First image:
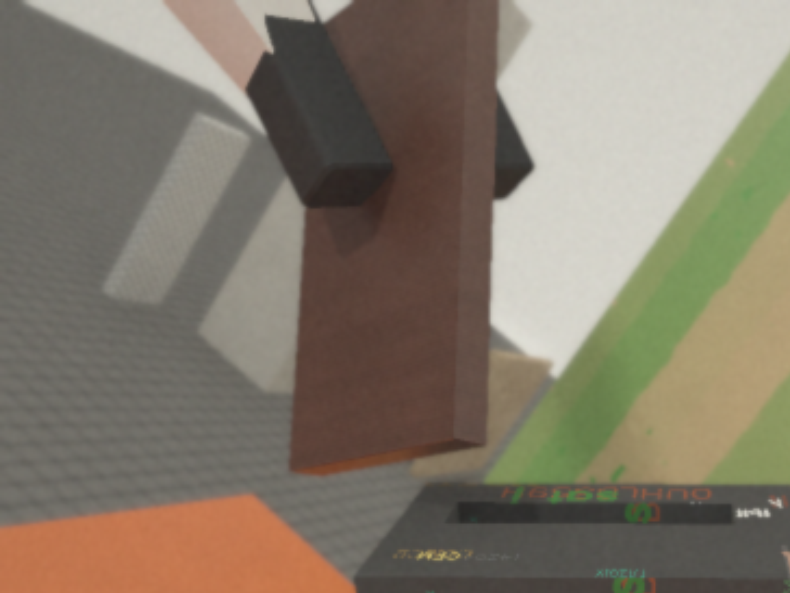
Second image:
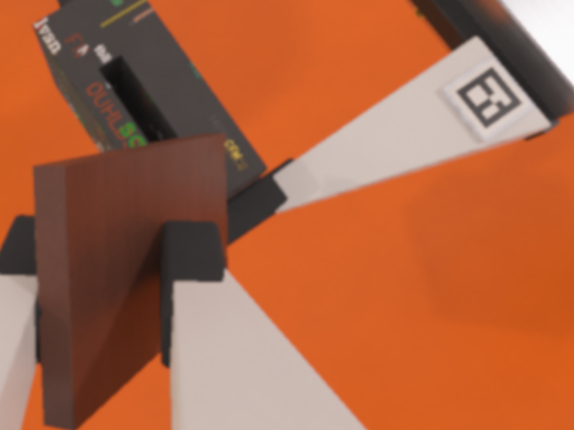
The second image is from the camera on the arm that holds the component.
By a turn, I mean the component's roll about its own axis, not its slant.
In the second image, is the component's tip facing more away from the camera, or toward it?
away
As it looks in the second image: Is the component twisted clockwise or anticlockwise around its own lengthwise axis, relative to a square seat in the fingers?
anticlockwise
